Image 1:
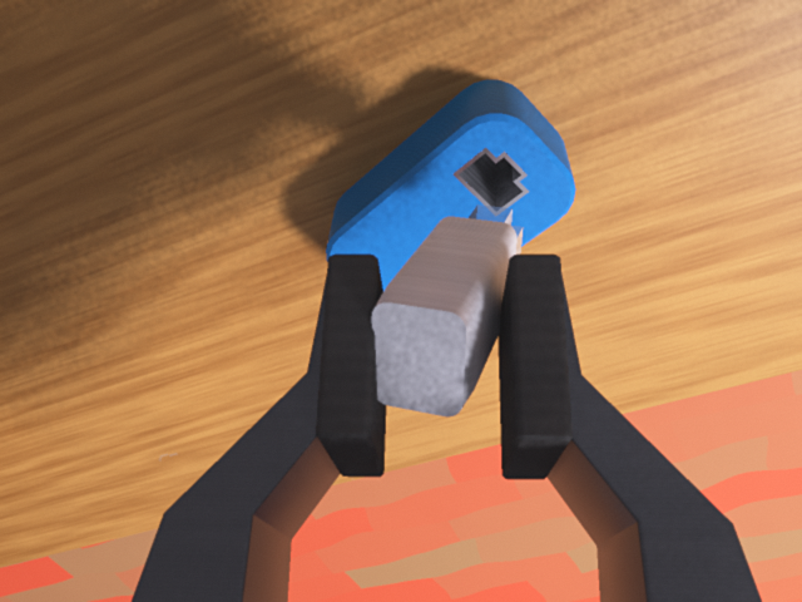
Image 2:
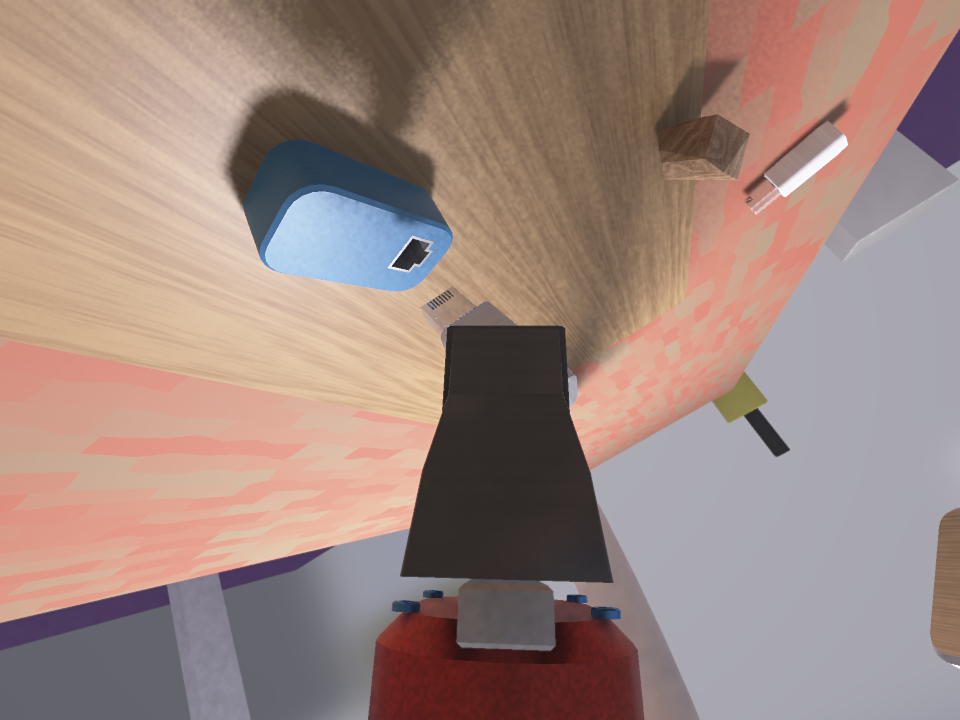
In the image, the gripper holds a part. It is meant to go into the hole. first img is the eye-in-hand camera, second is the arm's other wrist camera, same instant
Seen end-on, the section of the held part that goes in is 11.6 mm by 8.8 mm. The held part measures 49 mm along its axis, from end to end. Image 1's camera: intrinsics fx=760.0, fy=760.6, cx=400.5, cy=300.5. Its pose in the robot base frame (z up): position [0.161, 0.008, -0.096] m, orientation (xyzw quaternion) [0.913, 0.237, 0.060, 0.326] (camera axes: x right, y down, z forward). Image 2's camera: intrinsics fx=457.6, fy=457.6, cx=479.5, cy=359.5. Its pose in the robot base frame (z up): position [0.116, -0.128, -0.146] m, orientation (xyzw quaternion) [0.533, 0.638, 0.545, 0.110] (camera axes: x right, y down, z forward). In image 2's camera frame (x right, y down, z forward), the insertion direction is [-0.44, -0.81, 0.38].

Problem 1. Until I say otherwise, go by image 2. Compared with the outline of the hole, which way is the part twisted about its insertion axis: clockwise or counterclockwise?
It's twisted clockwise.

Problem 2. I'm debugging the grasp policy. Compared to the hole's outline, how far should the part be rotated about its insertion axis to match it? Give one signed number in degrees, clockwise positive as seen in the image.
-42°

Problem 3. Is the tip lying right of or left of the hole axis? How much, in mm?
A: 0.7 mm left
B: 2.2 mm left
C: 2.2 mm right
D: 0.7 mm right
D

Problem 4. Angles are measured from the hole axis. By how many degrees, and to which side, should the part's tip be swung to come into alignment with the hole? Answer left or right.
14 degrees, right

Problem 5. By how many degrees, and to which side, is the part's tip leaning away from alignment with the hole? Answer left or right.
14 degrees, left

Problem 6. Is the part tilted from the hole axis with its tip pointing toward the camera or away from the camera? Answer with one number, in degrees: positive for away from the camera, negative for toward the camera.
14

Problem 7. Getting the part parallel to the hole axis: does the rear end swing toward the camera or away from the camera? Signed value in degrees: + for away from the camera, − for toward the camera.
14
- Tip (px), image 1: [493, 235]
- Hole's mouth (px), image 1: [491, 182]
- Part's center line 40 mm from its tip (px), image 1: [435, 330]
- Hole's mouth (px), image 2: [410, 254]
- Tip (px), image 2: [439, 303]
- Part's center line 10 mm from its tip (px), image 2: [458, 321]
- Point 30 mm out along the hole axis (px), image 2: [450, 329]
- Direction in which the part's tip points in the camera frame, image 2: [-0.59, -0.57, 0.57]
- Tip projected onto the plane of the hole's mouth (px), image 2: [412, 253]
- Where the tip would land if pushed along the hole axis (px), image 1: [488, 180]
